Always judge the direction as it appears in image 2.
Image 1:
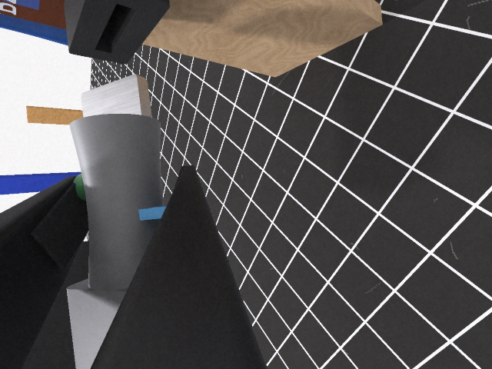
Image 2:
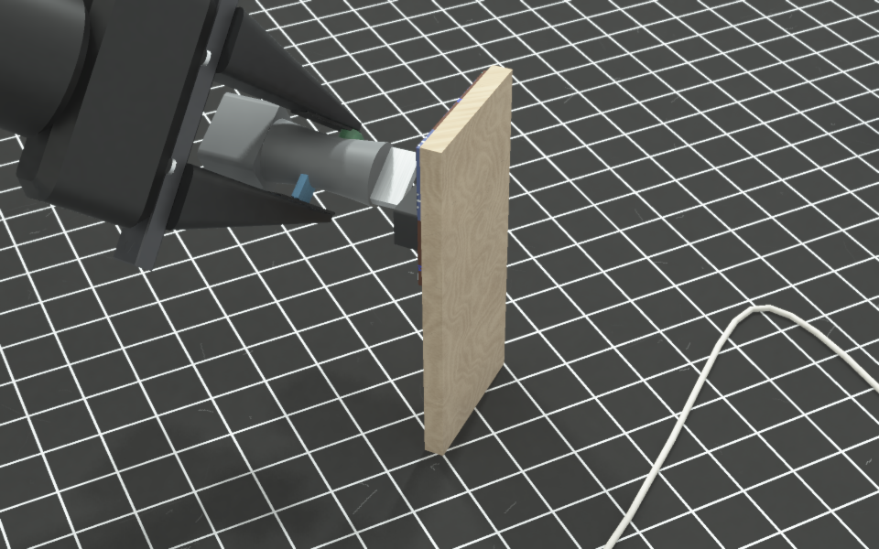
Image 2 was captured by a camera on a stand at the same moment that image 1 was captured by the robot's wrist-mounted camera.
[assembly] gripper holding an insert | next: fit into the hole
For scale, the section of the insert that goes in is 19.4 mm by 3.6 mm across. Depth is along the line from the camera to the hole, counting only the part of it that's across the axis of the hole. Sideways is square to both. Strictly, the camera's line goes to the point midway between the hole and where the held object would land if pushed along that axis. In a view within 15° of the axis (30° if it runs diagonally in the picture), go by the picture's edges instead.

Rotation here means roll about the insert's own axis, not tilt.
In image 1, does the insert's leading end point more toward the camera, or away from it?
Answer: Away

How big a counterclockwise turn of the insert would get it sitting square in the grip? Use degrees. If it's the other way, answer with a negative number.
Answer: 19

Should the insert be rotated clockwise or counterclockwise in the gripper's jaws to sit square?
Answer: Counterclockwise
